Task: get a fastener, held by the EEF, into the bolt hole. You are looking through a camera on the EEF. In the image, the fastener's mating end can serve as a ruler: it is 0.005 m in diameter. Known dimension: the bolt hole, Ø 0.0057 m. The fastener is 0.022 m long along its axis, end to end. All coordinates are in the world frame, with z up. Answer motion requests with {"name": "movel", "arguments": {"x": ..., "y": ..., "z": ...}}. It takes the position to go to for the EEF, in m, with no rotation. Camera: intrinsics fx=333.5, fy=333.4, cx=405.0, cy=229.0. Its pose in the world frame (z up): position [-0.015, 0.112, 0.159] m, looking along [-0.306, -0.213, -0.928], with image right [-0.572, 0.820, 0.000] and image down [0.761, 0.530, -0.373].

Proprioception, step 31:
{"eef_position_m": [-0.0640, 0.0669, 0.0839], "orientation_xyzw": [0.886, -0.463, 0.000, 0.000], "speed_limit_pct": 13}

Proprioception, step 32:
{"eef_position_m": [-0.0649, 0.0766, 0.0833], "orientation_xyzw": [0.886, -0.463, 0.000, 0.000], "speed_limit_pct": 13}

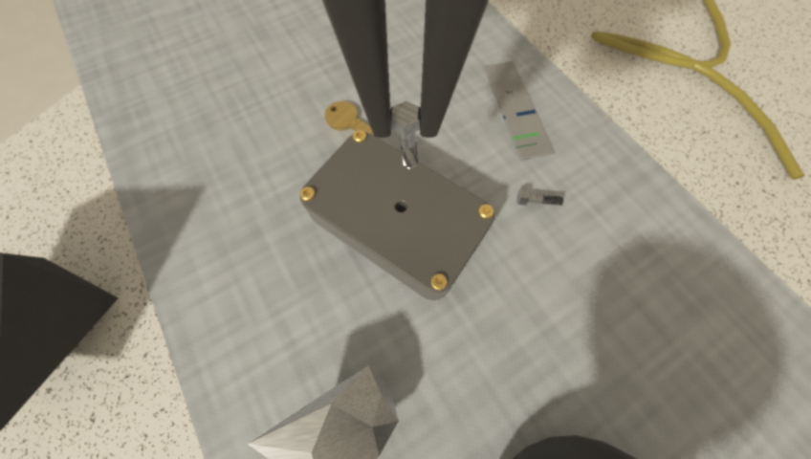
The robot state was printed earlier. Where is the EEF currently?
[-0.0649, 0.0766, 0.0833]
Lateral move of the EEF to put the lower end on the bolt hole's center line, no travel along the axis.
{"name": "movel", "arguments": {"x": -0.0693, "y": 0.0691, "z": 0.0833}}
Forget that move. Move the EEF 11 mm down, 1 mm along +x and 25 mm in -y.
{"name": "movel", "arguments": {"x": -0.0639, "y": 0.0516, "z": 0.0723}}
